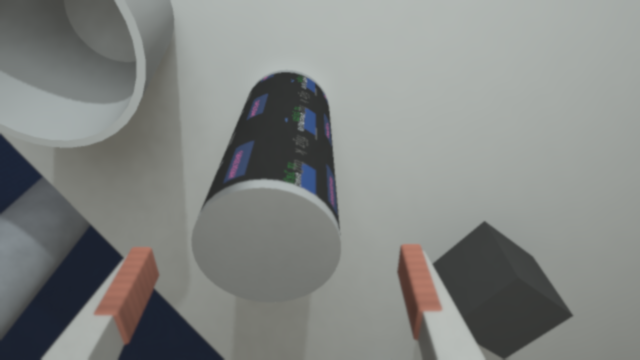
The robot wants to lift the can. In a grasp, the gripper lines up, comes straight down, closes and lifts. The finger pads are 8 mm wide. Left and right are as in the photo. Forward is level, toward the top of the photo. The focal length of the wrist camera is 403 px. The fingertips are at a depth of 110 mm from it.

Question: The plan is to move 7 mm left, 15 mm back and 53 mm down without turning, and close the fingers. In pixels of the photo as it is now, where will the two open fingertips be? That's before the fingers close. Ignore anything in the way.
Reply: [190, 199] and [353, 197]

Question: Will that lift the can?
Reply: Yes

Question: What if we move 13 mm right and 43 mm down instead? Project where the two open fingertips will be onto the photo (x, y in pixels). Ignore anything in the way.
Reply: [232, 179] and [413, 178]

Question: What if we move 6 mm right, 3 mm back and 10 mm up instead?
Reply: [170, 298] and [428, 295]

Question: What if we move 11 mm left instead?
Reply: [114, 261] and [356, 258]
